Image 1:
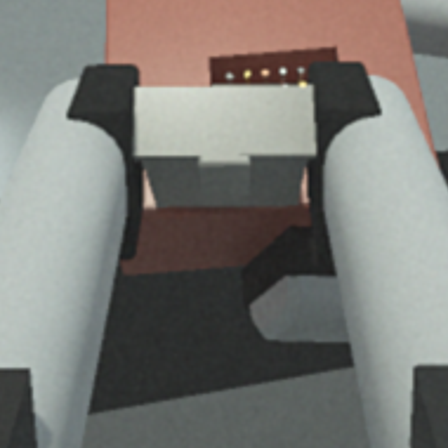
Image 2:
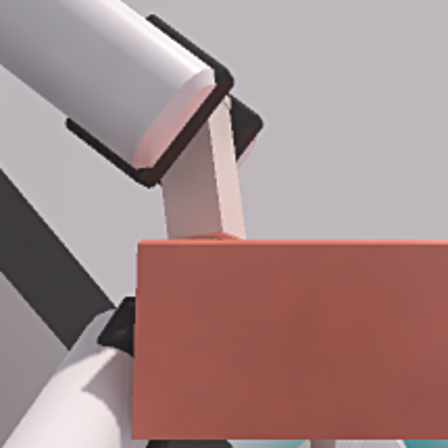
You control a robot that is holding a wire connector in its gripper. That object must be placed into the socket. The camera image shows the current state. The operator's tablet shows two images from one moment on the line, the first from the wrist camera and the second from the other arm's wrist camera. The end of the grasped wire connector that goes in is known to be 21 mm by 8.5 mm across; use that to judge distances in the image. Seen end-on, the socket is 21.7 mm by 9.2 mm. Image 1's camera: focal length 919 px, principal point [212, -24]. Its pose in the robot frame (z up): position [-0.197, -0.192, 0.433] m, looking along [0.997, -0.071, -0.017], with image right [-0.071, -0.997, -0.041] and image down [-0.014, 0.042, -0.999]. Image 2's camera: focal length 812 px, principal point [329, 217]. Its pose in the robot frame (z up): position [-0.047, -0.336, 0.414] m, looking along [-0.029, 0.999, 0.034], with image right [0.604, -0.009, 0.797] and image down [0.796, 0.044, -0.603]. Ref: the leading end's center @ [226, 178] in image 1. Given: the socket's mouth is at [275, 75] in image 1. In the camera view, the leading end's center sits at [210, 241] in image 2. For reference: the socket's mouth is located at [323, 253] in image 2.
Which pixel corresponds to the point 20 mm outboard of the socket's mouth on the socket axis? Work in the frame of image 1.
[276, 7]

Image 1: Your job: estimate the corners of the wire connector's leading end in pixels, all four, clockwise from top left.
[157, 151], [294, 150], [297, 206], [155, 207]

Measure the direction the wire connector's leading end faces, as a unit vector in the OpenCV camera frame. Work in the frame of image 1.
[0.02, 0.47, 0.88]

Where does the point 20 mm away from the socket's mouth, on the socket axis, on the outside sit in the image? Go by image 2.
[323, 125]

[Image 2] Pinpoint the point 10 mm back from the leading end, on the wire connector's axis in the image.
[202, 182]

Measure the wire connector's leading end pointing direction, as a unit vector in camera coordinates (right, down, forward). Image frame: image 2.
[0.14, 0.98, -0.11]

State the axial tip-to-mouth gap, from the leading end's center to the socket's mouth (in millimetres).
2.8 mm

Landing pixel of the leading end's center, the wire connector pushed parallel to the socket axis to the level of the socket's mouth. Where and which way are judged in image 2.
[210, 258]

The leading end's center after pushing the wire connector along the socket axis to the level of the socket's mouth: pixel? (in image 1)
[226, 186]

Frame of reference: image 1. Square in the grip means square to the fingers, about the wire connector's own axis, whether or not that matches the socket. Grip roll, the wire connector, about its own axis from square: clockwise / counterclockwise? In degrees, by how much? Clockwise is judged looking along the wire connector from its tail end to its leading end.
0°

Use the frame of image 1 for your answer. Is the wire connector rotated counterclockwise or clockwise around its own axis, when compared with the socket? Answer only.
Clockwise

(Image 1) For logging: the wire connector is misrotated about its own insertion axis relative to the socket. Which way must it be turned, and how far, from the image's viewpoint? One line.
counterclockwise 4 degrees

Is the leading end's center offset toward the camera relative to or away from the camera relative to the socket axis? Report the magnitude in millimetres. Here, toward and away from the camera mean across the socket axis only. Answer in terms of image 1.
Toward, 19.2 mm

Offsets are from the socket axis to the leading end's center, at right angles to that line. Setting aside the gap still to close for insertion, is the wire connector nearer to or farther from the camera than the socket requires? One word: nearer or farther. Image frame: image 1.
nearer

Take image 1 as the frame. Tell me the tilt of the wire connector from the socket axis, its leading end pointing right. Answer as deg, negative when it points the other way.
-1

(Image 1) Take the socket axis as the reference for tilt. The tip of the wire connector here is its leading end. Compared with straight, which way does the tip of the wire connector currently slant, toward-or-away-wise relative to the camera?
Away from the camera

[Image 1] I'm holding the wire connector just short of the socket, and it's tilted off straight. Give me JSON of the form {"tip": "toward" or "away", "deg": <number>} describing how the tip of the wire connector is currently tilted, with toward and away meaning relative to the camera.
{"tip": "away", "deg": 8}

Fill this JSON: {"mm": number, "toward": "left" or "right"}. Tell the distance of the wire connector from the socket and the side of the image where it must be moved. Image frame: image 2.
{"mm": 17.8, "toward": "right"}
